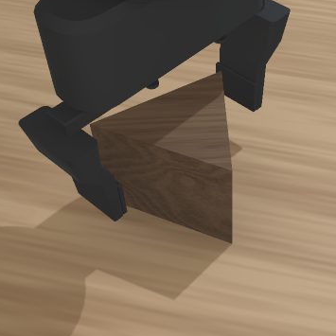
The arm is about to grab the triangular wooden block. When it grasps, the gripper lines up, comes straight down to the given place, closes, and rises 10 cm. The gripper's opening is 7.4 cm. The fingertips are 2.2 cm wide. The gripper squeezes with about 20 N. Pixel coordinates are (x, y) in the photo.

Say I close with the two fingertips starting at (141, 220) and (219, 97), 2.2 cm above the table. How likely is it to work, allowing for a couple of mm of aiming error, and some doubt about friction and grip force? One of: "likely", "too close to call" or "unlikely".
likely
